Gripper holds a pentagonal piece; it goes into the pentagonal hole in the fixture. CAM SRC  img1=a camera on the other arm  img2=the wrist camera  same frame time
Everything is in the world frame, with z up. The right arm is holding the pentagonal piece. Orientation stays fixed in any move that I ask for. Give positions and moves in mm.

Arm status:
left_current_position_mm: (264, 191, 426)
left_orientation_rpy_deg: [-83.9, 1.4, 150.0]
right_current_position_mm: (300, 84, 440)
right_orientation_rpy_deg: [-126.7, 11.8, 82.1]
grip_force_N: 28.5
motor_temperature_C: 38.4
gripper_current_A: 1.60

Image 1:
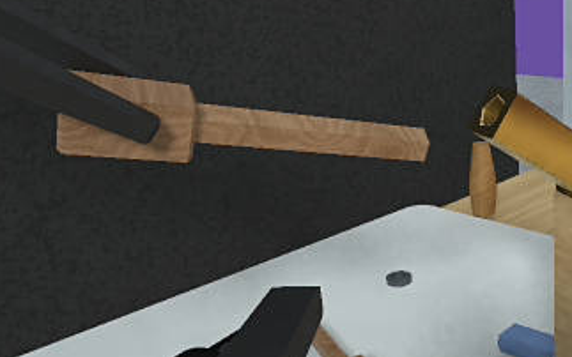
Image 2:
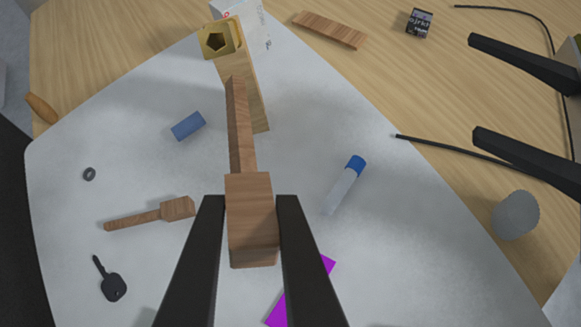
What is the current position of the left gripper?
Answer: (264, 191, 426)
